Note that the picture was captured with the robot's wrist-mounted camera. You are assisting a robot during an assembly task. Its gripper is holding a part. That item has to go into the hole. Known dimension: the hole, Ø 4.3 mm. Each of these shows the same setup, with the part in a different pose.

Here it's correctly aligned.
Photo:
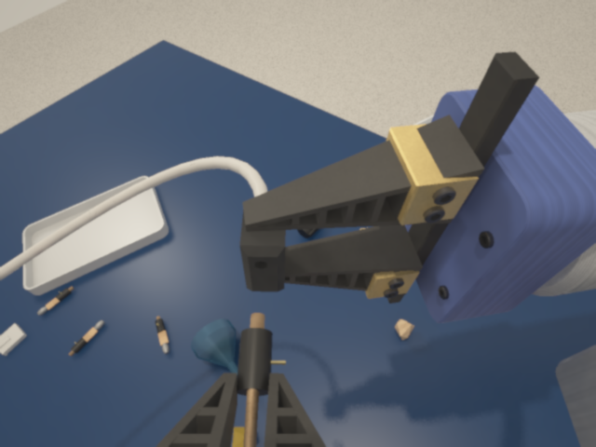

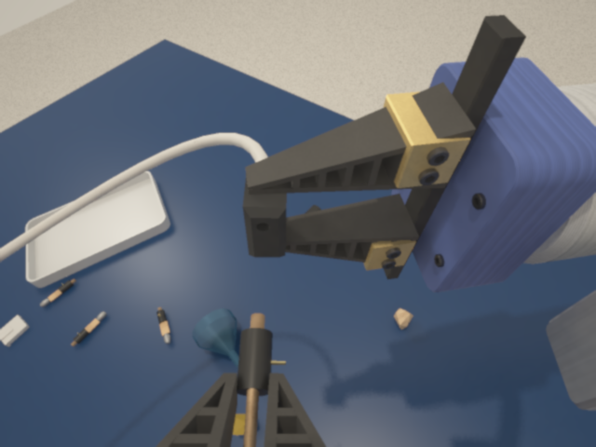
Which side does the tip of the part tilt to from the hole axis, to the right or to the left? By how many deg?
Right, 0.1°
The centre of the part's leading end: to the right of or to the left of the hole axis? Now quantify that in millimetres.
Right, 0.2 mm
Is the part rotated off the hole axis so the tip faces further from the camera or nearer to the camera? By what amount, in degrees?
Further, 0.5°
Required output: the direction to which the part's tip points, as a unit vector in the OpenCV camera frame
[0.00, -0.80, 0.60]

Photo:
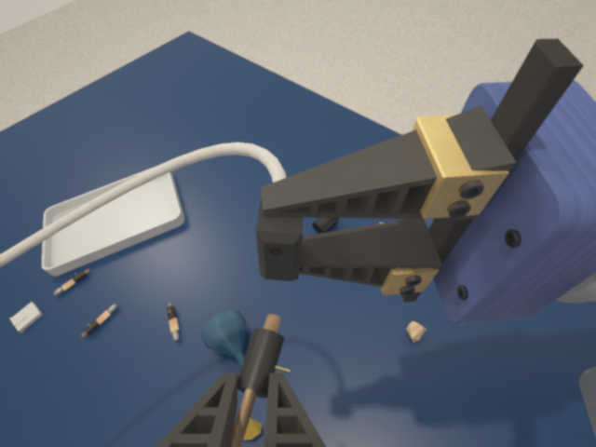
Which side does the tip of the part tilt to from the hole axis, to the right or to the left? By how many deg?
Right, 11.0°
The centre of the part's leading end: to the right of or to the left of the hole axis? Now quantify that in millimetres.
Right, 1.4 mm
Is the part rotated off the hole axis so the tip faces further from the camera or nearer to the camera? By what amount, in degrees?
Nearer, 2.2°
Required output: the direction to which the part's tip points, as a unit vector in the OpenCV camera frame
[0.25, -0.80, 0.54]

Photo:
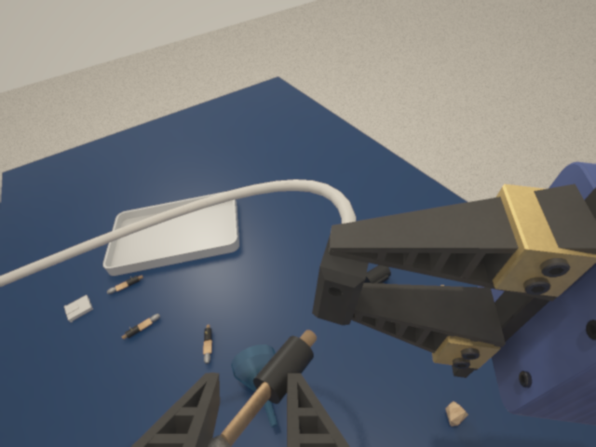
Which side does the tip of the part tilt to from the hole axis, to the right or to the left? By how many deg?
Right, 19.7°
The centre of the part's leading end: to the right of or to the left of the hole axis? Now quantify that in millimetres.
Left, 3.1 mm
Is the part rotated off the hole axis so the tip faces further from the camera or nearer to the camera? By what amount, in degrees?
Further, 6.2°
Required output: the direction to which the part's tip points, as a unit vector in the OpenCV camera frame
[0.58, -0.50, 0.64]

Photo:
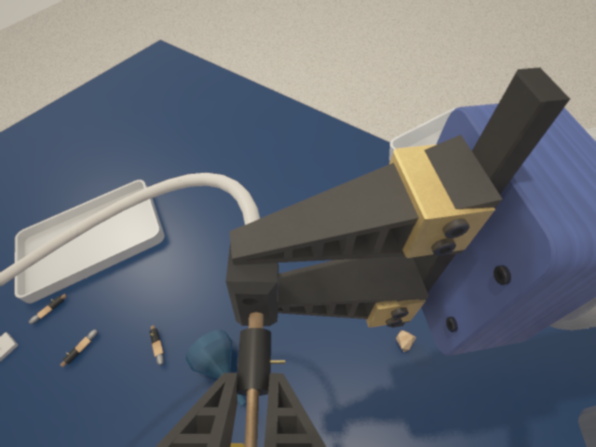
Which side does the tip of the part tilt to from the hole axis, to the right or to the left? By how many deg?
Left, 1.2°
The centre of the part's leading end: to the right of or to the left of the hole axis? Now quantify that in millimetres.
Right, 1.9 mm
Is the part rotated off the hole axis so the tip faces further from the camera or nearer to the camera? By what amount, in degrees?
Nearer, 0.5°
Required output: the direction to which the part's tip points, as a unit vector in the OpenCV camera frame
[-0.02, -0.82, 0.57]

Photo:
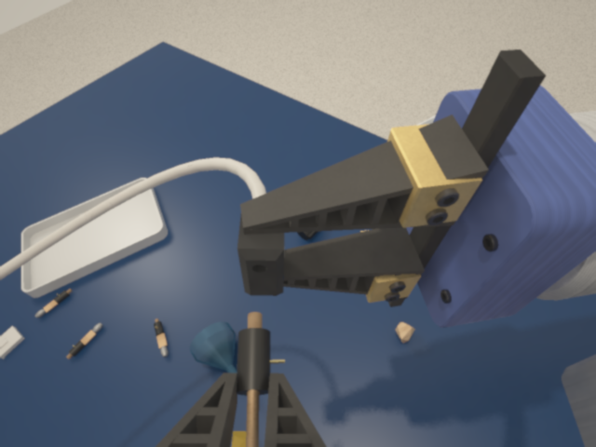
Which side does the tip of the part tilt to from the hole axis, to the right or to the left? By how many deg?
Left, 2.5°
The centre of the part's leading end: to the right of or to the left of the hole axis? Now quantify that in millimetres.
Left, 0.3 mm
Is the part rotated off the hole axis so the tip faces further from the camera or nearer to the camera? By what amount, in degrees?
Nearer, 2.7°
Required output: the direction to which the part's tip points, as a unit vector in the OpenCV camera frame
[-0.04, -0.84, 0.54]

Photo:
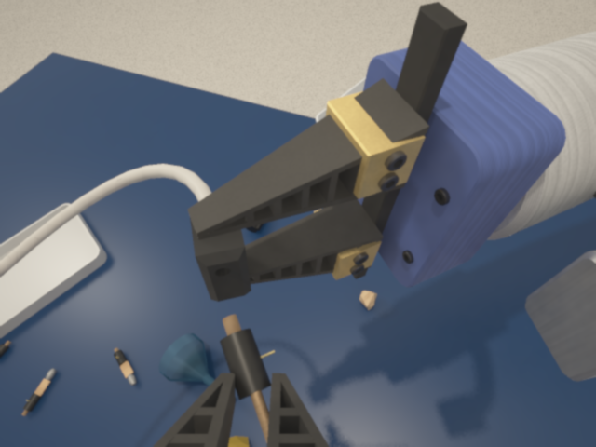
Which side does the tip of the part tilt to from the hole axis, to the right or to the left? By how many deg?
Left, 9.5°
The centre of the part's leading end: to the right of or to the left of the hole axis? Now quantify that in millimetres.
Left, 0.3 mm
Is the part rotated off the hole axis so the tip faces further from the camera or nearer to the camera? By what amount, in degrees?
Nearer, 8.8°
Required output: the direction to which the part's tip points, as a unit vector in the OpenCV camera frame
[-0.40, -0.84, 0.37]

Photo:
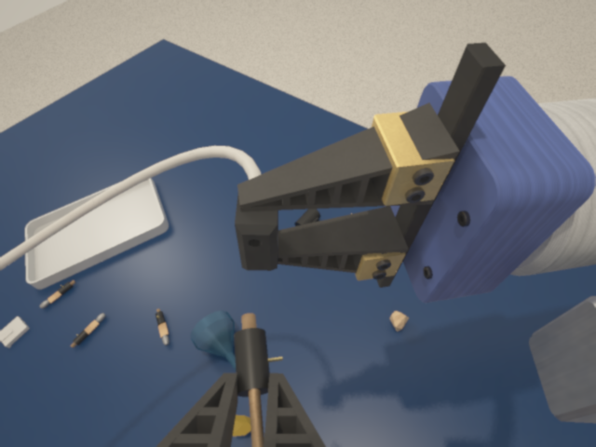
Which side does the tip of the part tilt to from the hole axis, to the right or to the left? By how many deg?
Left, 8.4°
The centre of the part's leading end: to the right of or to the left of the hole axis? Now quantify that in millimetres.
Left, 0.2 mm
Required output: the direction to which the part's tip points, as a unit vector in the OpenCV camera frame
[-0.15, -0.81, 0.57]
